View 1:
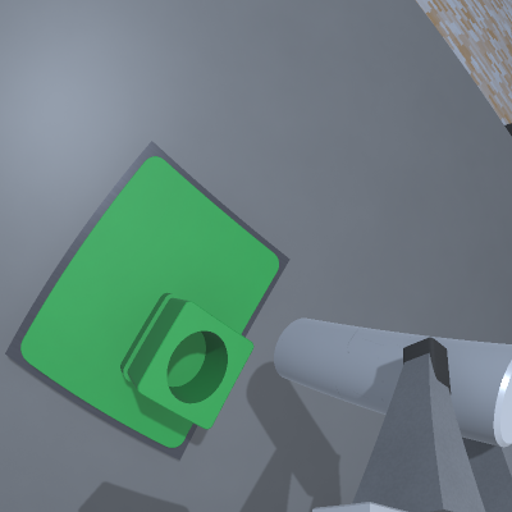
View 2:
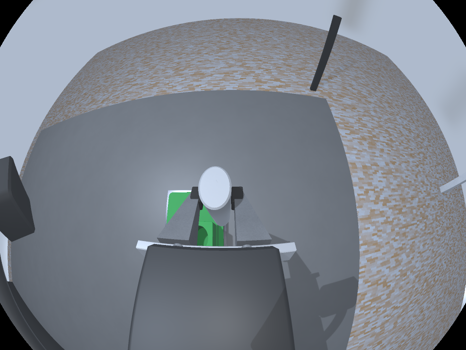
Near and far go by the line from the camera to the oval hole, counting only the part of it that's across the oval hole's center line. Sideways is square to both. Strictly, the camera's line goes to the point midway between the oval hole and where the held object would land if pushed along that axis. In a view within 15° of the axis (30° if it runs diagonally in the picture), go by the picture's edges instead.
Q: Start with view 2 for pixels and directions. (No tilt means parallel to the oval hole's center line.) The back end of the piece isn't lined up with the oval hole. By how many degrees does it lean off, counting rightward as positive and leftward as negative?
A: +3.5°

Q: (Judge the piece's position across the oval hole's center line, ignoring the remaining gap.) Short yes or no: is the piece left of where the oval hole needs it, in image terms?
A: No

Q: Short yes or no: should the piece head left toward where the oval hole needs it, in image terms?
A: Yes

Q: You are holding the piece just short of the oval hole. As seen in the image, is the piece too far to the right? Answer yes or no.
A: Yes

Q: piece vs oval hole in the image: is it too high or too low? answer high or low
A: high
